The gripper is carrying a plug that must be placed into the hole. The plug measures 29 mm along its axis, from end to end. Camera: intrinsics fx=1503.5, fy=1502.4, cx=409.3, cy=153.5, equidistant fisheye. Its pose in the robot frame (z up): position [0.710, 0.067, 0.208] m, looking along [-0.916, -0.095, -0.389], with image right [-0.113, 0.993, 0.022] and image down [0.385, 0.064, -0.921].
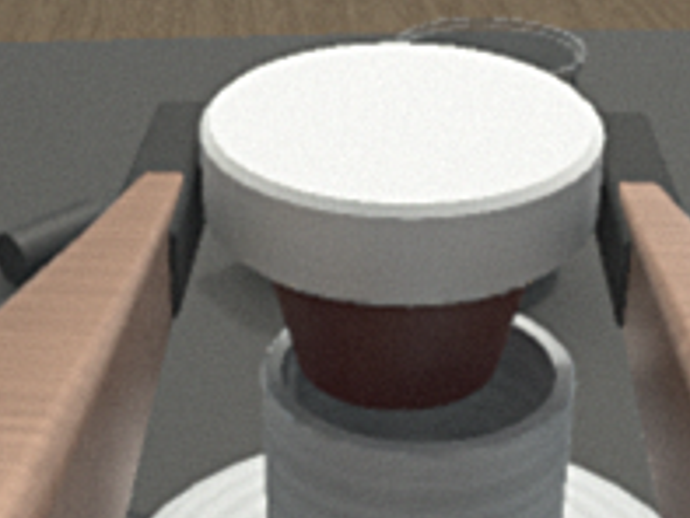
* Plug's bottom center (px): (397, 353)
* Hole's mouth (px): (418, 366)
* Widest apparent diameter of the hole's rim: 275 px
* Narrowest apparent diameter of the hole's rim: 141 px
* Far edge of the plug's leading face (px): (399, 301)
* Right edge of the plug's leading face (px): (498, 355)
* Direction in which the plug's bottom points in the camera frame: [-0.02, 0.90, 0.43]
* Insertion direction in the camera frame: [-0.02, 0.92, 0.39]
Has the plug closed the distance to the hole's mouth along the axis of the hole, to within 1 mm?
Yes
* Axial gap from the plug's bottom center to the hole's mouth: 1 mm
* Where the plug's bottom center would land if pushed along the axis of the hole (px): (397, 358)
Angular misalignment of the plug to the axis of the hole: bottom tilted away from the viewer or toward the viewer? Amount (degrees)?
Away, 3°
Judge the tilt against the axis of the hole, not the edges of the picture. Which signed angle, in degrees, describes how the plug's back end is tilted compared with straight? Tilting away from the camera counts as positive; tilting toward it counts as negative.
-3°
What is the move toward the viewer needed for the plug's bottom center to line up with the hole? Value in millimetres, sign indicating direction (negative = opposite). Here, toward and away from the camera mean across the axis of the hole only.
+2
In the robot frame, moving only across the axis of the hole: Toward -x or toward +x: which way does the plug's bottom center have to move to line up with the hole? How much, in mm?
+x, 1 mm
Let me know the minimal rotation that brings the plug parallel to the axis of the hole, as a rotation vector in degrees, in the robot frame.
[0, -3, 0]
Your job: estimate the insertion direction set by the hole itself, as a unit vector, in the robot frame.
[0.00, 0.00, -1.00]
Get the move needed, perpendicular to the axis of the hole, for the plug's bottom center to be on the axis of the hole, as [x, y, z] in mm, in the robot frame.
[1.4, 2.5, 0.0]
